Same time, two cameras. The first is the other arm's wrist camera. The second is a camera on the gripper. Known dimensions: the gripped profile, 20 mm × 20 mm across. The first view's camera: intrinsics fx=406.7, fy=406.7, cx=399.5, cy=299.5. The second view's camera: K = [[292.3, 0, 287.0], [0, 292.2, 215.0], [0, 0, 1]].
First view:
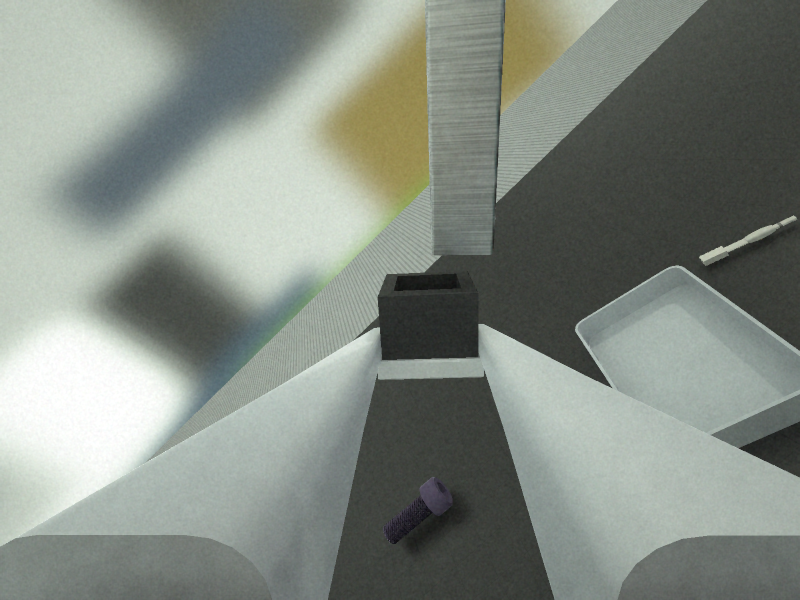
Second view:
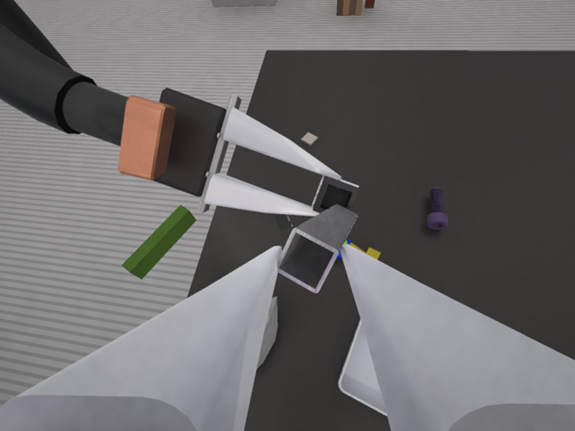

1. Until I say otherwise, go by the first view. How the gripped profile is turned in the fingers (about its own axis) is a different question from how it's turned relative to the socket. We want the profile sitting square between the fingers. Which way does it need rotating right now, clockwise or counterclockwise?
It needs rotating counterclockwise, by 27°.
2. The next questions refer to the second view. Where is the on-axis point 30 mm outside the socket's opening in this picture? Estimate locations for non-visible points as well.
(338, 205)
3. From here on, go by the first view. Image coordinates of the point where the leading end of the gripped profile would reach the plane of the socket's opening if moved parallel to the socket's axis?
(462, 274)
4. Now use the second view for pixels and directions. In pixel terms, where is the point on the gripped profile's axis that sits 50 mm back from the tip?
(332, 230)
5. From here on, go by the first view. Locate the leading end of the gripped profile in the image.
(462, 244)
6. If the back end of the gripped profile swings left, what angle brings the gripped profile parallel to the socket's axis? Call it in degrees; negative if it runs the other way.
1
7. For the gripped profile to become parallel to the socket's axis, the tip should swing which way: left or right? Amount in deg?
Right, 1°
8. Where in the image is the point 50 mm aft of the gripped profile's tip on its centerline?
(463, 79)
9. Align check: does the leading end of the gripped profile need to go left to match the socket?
Yes
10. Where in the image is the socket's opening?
(426, 281)
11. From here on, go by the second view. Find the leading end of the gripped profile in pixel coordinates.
(341, 220)
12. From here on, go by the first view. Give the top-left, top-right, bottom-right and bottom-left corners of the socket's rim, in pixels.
(397, 276), (456, 273), (461, 288), (393, 291)
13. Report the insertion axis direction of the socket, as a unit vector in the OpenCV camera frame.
[0.06, 0.96, 0.27]
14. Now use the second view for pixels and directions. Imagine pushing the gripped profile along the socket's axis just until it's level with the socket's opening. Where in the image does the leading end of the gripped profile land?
(340, 217)
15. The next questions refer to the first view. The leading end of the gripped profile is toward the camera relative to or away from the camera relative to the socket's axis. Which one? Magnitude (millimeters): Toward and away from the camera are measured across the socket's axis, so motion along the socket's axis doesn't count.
Away, 9 mm
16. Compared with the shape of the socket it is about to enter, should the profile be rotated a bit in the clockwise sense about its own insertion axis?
No
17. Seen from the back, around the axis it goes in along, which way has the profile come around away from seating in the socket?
Clockwise
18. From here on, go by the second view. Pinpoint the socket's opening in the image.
(336, 200)
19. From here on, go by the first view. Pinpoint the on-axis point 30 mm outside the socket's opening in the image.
(423, 188)
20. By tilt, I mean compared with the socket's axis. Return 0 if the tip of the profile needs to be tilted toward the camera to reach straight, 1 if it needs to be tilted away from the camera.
0
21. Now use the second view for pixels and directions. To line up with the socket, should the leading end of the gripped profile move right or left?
Left
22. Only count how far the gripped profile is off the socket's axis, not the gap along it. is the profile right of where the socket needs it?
yes
